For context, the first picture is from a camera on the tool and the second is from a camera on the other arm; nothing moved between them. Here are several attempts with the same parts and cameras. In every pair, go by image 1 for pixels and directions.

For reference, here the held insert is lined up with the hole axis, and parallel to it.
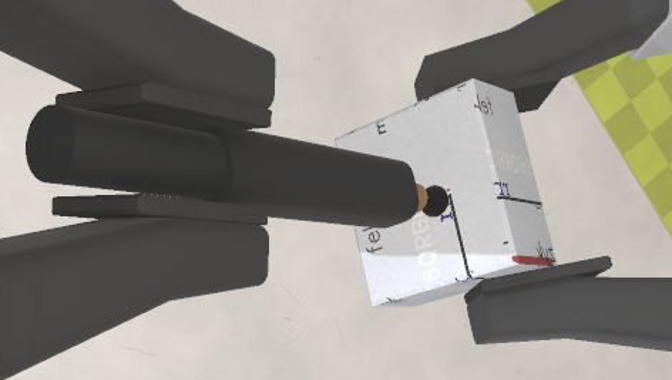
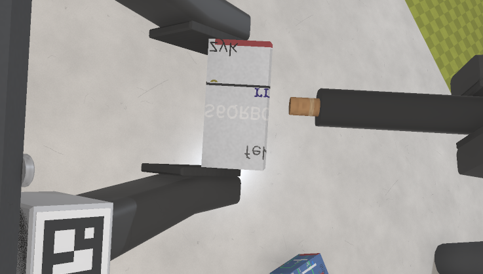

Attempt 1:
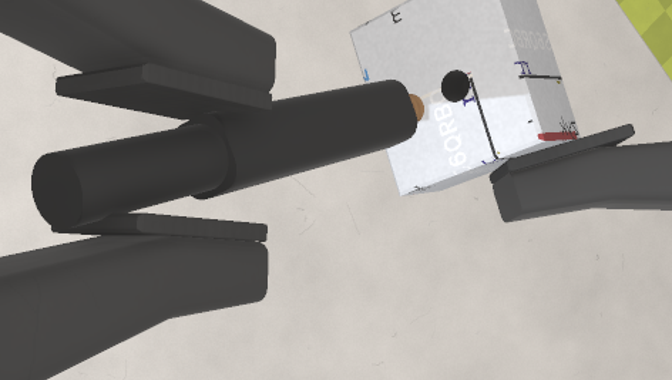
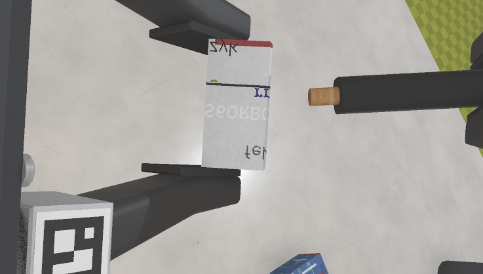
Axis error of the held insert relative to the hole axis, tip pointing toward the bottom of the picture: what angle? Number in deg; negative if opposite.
-6
